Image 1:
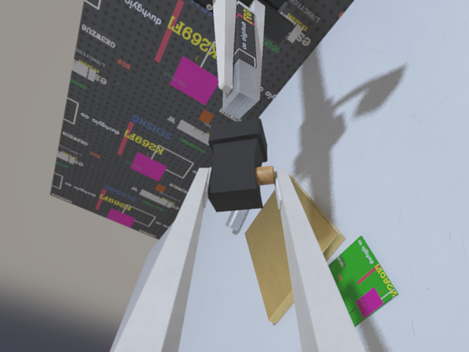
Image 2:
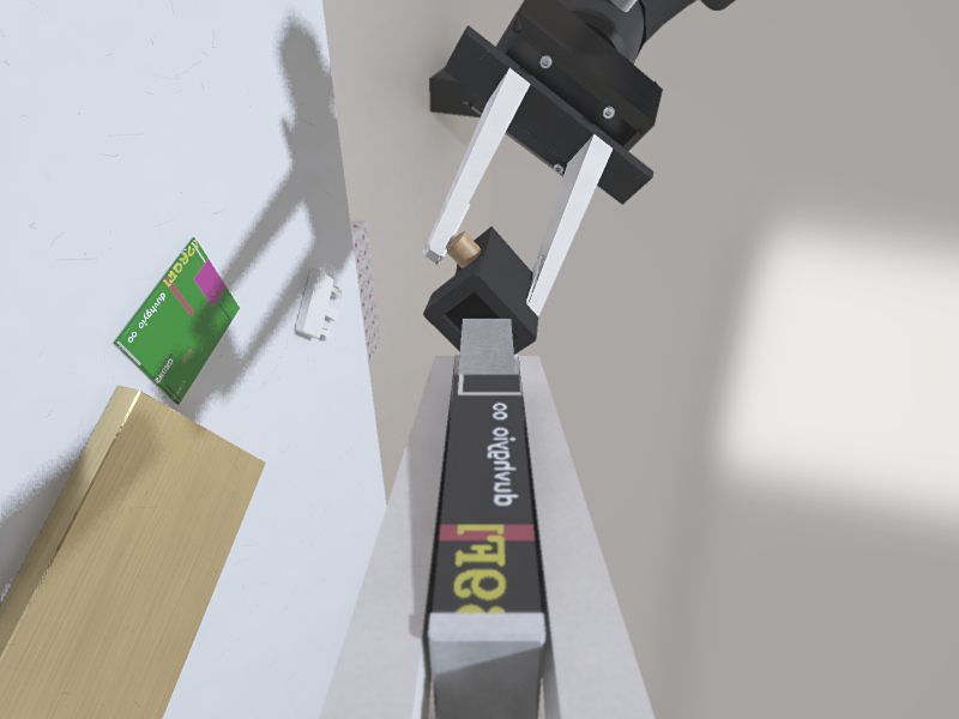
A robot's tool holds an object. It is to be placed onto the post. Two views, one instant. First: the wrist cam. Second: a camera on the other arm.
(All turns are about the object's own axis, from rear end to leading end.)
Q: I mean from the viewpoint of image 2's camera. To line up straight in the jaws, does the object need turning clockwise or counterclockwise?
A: counterclockwise
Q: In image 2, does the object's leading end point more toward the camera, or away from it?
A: toward
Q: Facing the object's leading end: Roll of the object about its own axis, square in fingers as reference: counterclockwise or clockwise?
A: clockwise
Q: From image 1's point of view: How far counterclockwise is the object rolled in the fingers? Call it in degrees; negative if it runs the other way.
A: 14
